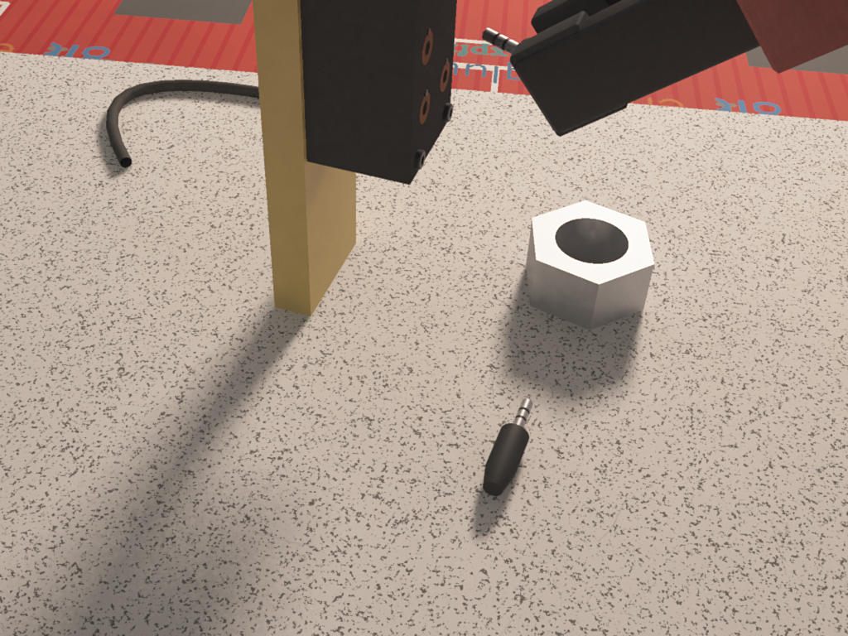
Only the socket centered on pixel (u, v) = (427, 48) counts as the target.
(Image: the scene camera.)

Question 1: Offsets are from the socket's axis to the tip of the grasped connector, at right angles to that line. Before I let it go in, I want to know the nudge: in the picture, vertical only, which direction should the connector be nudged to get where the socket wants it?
Down
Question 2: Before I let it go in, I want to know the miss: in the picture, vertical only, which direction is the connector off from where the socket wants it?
Up
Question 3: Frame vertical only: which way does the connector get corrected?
Toward the bottom
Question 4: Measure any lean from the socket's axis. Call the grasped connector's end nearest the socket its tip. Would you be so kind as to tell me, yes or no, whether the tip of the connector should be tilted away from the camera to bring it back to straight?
No
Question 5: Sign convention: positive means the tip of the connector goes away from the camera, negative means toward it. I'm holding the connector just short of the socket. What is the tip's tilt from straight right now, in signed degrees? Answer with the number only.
23
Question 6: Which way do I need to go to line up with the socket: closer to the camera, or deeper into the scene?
Closer to the camera.
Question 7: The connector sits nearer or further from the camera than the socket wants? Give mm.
Further, 7.2 mm.
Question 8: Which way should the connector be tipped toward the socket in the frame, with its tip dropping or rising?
dropping
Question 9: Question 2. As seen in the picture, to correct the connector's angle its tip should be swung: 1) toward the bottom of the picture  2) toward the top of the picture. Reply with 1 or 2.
1
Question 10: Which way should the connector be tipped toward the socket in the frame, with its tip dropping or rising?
dropping
